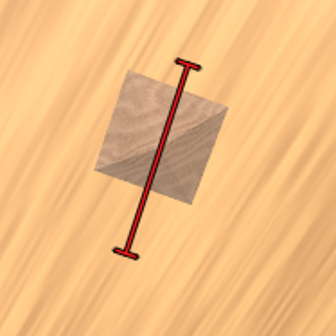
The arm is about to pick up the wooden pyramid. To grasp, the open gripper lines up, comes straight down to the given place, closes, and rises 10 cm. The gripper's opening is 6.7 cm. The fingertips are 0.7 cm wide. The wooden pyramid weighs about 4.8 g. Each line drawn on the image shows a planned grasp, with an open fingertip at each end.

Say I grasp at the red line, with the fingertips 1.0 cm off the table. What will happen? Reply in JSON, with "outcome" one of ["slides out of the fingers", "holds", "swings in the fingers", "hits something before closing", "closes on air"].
{"outcome": "slides out of the fingers"}
